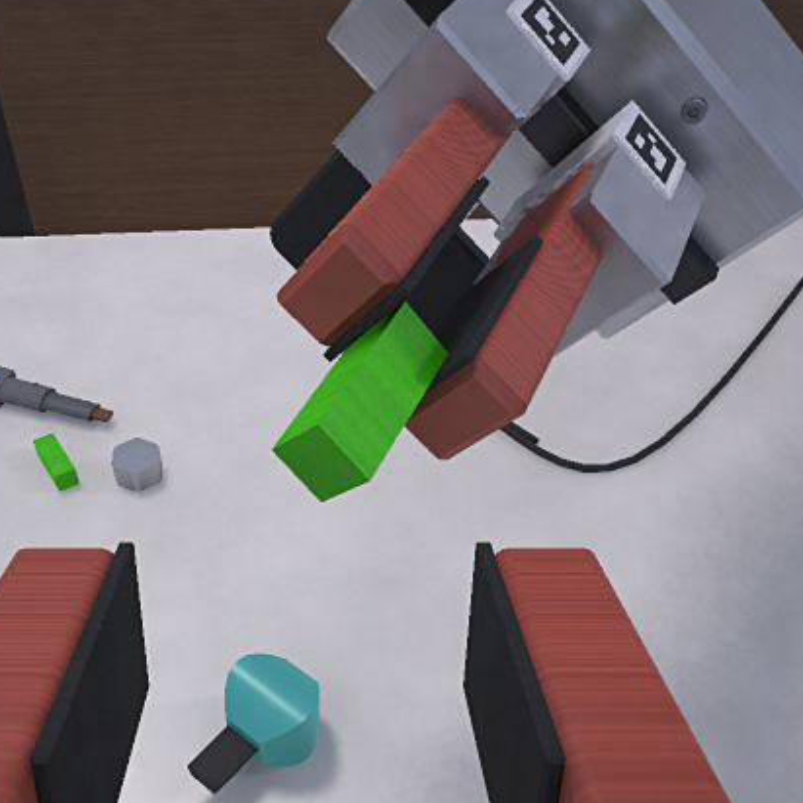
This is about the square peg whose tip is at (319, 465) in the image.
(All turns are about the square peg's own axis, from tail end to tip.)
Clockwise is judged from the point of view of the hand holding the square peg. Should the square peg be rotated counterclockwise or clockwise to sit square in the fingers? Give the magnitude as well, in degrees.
Clockwise, 6°

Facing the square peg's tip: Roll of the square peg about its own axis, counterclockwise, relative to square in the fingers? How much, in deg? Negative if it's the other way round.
-6

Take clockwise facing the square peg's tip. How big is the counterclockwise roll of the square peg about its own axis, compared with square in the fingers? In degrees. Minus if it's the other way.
-6
